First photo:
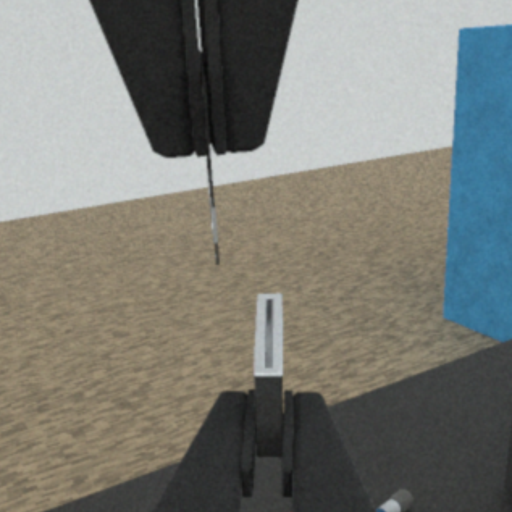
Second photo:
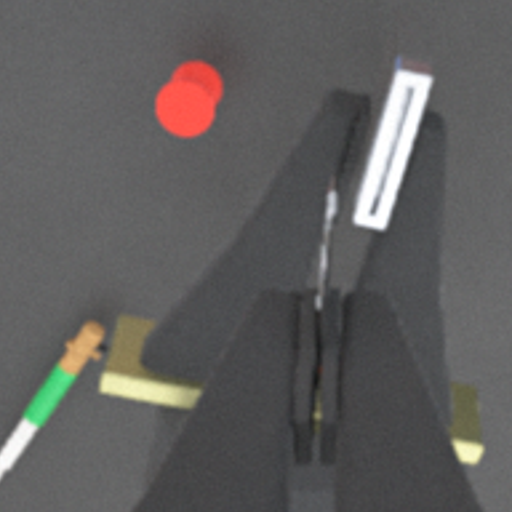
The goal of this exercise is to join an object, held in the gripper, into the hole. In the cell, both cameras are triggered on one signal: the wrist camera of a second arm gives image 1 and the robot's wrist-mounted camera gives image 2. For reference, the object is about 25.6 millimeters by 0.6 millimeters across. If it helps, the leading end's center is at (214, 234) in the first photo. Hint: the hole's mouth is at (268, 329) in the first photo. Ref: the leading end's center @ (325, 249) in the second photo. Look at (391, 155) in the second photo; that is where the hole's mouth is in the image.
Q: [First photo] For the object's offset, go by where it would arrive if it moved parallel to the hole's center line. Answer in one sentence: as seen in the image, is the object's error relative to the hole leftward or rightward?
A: Its error is leftward.
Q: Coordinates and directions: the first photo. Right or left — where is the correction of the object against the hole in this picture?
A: Right
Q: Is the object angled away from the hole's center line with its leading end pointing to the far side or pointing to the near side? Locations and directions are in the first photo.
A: near side
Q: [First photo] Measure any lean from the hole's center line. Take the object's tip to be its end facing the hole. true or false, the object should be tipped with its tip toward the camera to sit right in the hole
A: false
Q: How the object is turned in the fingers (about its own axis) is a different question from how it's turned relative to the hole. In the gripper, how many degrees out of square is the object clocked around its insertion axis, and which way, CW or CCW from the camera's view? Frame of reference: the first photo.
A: 6° CW
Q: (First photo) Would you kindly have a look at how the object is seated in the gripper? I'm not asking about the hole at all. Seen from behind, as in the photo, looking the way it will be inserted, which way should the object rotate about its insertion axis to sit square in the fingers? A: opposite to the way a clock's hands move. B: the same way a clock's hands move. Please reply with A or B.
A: A
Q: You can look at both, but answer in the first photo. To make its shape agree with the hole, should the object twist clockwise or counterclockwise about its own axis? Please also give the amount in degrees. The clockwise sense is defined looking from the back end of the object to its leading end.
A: 7° clockwise
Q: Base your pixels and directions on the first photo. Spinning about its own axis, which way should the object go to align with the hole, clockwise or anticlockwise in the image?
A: It should go clockwise.
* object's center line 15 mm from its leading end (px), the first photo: (208, 151)
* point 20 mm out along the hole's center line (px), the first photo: (266, 244)
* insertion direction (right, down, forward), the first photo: [-0.01, 0.78, 0.63]
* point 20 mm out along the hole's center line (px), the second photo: (392, 225)
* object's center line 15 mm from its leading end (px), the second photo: (322, 310)
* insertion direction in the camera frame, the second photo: [0.03, -0.64, 0.77]
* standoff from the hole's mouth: 24.0 mm
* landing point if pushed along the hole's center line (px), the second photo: (330, 163)
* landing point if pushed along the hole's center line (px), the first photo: (223, 340)
